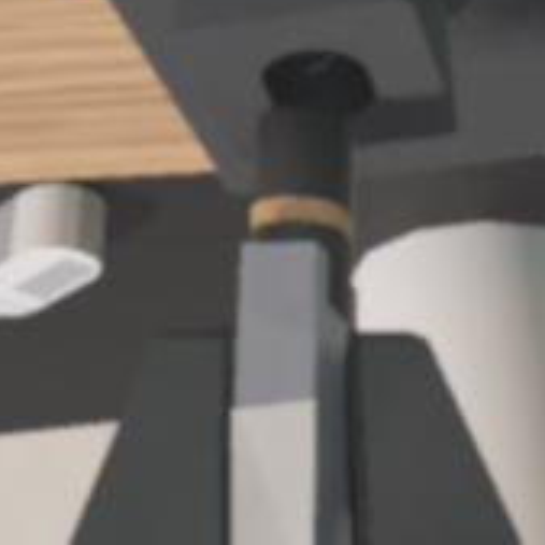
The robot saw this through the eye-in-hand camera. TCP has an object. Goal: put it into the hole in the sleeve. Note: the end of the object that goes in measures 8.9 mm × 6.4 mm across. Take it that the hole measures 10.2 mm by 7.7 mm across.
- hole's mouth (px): [318, 86]
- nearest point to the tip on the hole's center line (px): [319, 96]
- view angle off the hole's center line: 62°
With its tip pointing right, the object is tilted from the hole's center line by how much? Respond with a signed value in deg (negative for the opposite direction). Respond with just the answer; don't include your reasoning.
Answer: 3
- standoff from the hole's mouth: 0.8 mm
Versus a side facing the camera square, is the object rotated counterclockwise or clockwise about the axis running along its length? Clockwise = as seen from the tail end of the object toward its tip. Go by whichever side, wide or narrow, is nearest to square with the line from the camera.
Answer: counterclockwise
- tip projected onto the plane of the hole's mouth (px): [304, 116]
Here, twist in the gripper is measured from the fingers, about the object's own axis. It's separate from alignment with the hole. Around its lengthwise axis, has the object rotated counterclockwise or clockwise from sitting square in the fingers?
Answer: counterclockwise
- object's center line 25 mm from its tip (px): [296, 526]
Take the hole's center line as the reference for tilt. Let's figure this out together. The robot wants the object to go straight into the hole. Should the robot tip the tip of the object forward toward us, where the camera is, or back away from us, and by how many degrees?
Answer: Back away from us, 8 degrees.
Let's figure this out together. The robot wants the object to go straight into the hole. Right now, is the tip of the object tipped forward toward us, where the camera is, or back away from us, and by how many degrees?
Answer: Forward toward us, 8 degrees.
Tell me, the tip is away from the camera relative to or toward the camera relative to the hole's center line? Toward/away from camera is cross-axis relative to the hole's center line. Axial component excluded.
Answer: away
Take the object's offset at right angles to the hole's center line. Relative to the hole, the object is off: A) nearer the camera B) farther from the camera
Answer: B
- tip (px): [304, 126]
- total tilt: 9°
